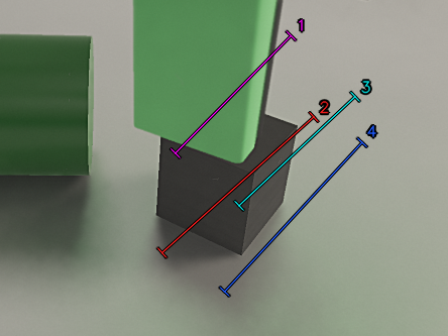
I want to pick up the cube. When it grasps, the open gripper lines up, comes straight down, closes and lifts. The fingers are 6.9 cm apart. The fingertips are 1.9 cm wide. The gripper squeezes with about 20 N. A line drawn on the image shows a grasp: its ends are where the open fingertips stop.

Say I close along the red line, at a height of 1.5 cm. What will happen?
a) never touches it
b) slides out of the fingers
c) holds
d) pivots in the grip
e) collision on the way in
c
